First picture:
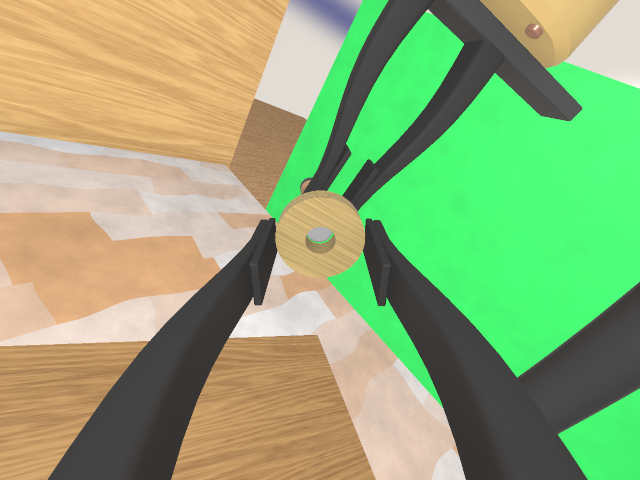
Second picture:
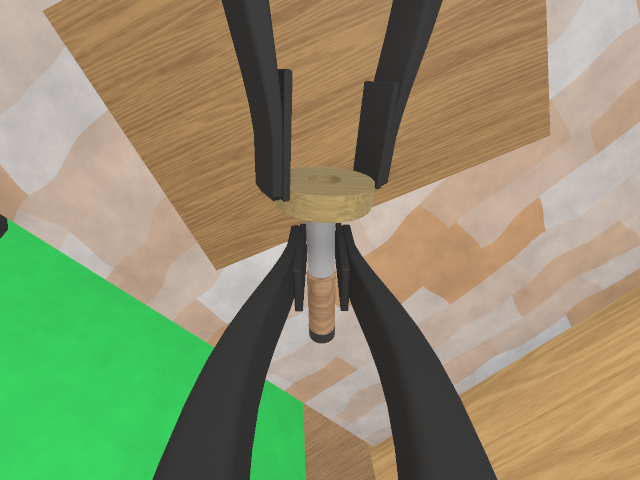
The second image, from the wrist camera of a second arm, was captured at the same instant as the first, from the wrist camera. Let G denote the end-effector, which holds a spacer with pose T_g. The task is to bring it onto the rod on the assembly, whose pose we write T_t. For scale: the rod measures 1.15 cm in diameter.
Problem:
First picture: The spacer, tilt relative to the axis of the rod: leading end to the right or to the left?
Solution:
Right

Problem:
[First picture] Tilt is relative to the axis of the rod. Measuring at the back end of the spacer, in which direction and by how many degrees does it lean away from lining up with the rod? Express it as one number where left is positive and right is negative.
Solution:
+4°

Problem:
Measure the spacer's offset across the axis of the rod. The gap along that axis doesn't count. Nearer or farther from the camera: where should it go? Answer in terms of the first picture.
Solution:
farther

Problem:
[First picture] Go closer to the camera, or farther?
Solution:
Farther.

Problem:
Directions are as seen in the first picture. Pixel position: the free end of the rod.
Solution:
(319, 231)

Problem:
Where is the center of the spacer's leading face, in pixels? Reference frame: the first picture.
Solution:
(319, 230)

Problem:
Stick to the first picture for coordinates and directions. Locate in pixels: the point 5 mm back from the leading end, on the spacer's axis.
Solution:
(320, 236)

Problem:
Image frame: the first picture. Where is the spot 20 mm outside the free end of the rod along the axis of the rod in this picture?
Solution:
(324, 253)

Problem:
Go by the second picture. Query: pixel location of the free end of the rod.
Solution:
(320, 209)

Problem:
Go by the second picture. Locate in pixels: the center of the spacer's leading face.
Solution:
(323, 203)

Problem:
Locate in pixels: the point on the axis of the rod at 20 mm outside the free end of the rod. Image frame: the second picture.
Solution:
(319, 156)

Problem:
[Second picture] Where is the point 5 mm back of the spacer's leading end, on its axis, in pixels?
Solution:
(324, 190)

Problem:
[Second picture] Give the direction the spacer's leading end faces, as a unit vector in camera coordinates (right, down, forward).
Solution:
[-0.04, 0.88, 0.48]

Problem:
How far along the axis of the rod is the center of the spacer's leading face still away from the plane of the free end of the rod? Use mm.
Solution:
3.2 mm

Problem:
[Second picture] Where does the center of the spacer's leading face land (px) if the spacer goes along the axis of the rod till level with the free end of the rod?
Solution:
(323, 210)

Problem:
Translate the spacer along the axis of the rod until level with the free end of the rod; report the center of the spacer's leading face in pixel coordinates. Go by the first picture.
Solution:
(319, 227)
